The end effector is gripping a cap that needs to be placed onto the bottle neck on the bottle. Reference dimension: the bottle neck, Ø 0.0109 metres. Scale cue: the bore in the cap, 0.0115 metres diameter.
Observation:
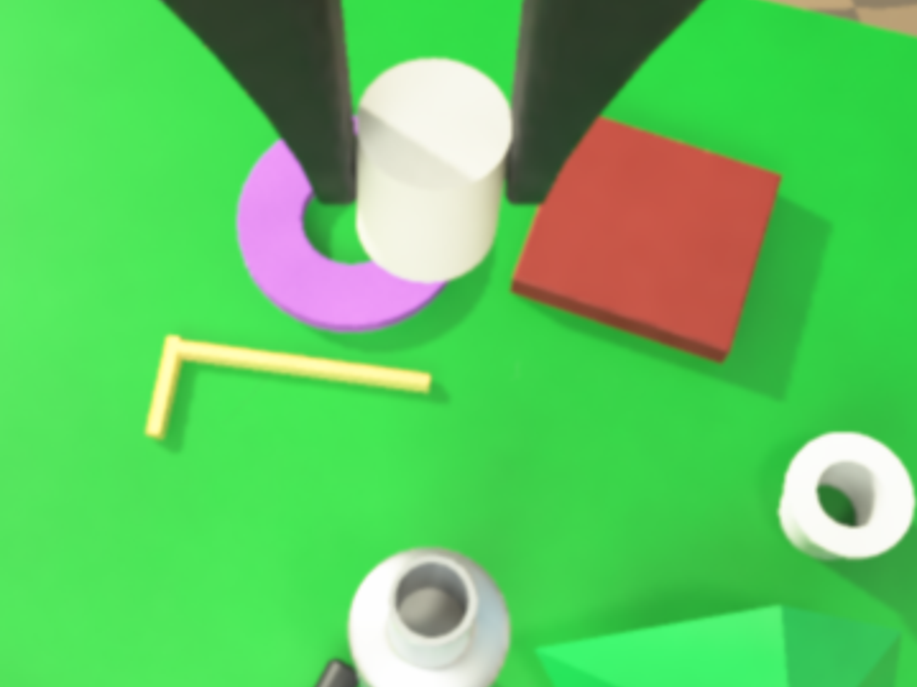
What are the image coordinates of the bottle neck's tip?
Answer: (431, 599)

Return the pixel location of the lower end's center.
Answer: (426, 221)

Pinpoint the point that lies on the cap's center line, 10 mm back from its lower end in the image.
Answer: (430, 173)

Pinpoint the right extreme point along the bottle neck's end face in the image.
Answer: (477, 601)

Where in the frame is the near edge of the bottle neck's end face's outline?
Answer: (429, 646)

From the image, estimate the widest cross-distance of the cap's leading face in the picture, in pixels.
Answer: 138

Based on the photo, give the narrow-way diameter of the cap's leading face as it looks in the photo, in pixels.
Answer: 120

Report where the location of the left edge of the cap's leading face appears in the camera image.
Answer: (357, 217)

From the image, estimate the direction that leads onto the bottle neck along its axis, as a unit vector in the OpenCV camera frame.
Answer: [-0.01, 0.39, 0.92]

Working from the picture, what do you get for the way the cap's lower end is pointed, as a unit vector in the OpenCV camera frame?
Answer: [-0.04, 0.47, 0.88]

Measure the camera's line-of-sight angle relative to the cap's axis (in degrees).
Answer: 29

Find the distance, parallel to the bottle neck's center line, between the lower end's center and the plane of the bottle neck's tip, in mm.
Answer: Can't tell exactly from nearly end-on: about 22 to 40 mm. A look from the side would help.

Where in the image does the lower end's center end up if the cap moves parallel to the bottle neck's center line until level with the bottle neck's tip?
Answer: (424, 316)

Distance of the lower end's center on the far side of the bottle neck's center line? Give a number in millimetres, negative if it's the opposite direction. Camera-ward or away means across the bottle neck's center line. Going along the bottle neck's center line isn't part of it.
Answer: 35.6

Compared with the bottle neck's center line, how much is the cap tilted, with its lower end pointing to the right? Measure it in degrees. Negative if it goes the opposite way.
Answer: -1

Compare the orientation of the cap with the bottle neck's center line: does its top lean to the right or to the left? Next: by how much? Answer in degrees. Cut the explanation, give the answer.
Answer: 1° right

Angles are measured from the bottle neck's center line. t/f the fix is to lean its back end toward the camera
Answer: true

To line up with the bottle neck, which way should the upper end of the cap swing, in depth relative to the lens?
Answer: Toward the lens
